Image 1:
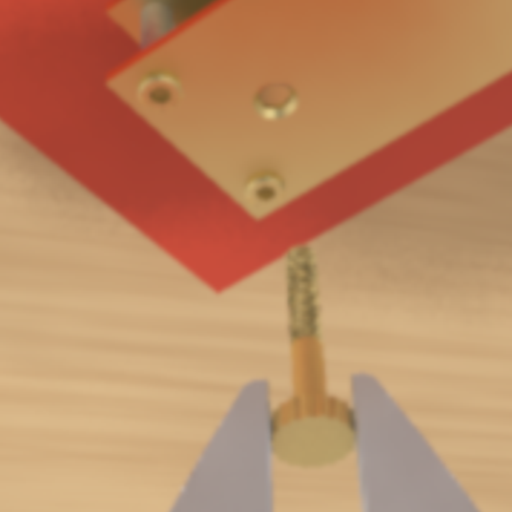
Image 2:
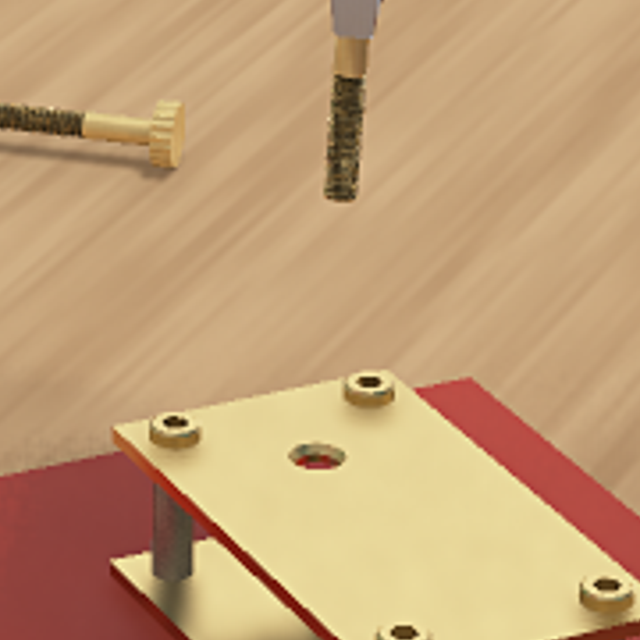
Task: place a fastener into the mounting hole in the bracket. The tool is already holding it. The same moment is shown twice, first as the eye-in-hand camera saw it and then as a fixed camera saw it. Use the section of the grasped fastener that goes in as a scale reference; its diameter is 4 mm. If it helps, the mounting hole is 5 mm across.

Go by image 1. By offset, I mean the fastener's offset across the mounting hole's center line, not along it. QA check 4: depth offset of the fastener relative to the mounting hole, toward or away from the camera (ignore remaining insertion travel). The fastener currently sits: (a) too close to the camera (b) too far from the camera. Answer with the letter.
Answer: a
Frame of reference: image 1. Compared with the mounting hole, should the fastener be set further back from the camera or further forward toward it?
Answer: Further back
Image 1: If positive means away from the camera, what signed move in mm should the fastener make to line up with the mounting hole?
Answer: +2 mm
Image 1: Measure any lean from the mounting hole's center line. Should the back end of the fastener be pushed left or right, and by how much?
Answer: Right, 4°
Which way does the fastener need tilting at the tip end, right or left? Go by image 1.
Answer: Left
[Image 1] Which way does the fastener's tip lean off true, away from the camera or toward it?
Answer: Away
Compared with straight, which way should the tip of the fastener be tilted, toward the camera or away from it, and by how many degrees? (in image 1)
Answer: Toward the camera, 2°
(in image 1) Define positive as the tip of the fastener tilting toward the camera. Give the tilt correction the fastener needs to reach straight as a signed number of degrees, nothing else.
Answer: 2
